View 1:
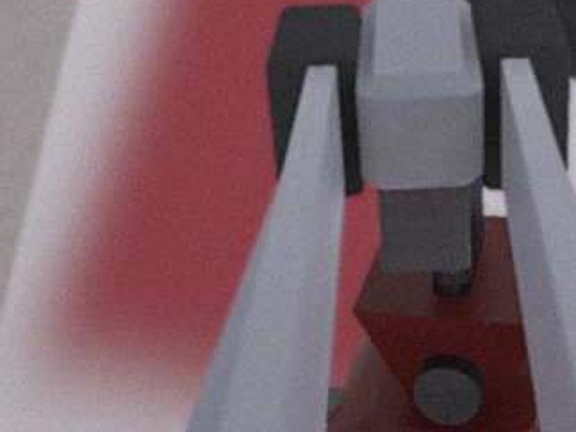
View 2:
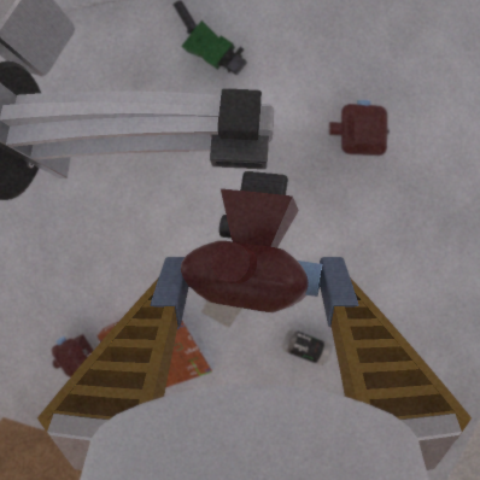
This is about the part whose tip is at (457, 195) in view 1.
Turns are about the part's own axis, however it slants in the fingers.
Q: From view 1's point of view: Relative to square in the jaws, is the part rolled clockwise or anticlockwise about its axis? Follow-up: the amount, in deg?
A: Clockwise, 12 degrees

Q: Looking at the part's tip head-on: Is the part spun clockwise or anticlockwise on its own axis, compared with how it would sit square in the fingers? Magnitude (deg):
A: Clockwise, 12 degrees

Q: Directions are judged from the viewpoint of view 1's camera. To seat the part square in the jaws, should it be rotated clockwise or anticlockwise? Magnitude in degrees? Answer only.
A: Anticlockwise, 12 degrees
